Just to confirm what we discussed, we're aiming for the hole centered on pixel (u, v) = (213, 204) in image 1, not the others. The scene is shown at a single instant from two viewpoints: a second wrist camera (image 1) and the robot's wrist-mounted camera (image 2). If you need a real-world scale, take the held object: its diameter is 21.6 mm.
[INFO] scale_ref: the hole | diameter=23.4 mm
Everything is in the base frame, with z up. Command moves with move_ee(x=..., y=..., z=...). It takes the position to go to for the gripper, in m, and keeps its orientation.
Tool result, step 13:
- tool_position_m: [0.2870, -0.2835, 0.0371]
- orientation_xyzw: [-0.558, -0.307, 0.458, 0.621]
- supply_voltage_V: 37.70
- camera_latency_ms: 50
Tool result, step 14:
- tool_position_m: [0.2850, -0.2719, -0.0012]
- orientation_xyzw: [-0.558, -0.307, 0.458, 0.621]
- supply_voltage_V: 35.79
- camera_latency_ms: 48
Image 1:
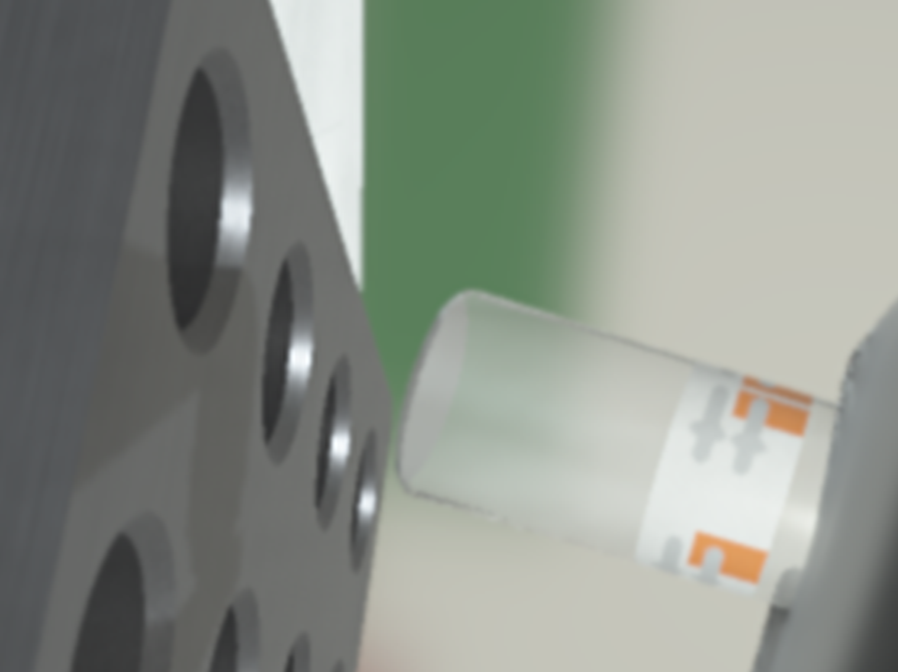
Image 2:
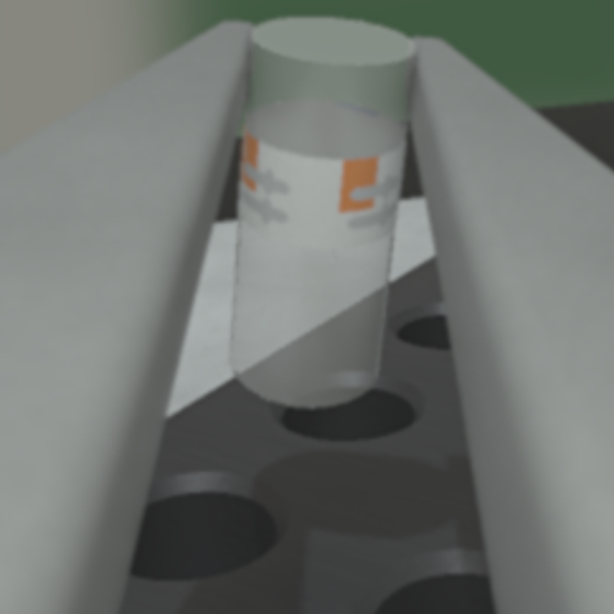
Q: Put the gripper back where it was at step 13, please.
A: move_ee(x=0.2870, y=-0.2835, z=0.0371)
